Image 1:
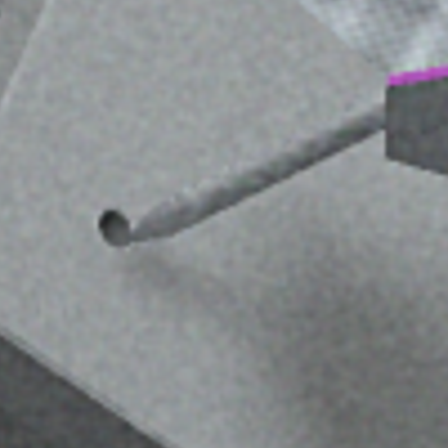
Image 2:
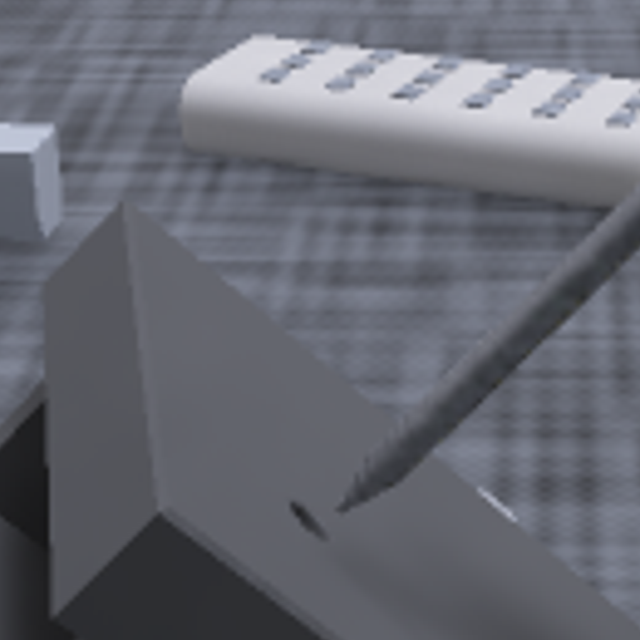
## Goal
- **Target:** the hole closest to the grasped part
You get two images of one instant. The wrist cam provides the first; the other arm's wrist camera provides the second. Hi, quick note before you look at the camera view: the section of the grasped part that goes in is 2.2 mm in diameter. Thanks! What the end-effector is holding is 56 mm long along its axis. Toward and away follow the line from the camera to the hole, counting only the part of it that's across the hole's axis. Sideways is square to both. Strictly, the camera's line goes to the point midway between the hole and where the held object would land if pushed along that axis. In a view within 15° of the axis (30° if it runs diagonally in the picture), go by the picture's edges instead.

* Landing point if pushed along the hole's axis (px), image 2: [314, 535]
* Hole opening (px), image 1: [117, 229]
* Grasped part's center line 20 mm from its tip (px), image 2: [621, 234]
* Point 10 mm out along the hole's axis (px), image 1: [209, 181]
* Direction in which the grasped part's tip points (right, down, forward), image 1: [-0.73, 0.25, 0.64]
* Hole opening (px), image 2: [310, 520]
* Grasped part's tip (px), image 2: [339, 511]
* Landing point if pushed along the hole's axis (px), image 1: [111, 247]
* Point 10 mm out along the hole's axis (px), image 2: [445, 386]
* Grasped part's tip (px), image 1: [127, 239]
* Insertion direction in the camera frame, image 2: [-0.70, 0.67, 0.24]
